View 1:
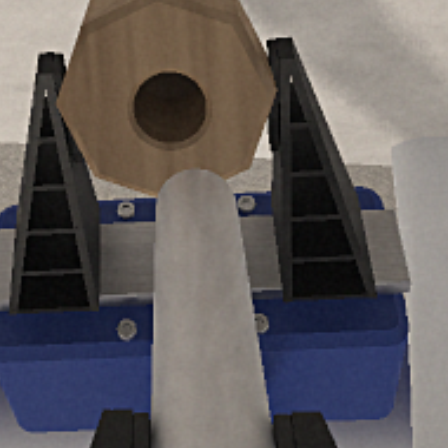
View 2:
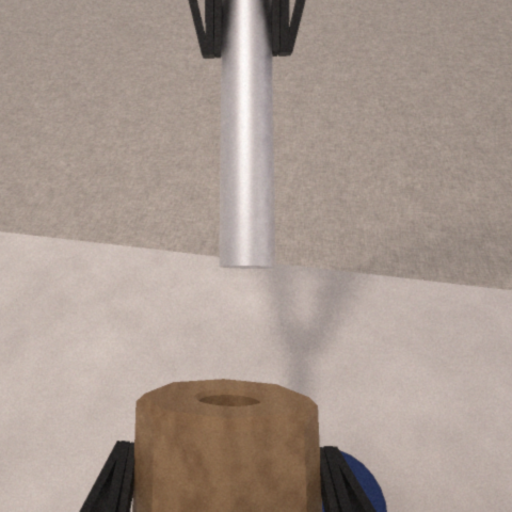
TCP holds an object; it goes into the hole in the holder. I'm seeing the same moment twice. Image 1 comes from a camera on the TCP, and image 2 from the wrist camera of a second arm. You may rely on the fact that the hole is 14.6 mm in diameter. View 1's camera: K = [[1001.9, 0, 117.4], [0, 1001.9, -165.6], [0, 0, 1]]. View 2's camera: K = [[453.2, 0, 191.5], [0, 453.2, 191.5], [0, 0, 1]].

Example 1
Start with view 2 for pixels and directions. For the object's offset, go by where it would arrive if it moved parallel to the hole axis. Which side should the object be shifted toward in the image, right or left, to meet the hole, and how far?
Left, 4.5 mm
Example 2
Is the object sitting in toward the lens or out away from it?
in
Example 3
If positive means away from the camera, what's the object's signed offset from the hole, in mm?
-5.5 mm
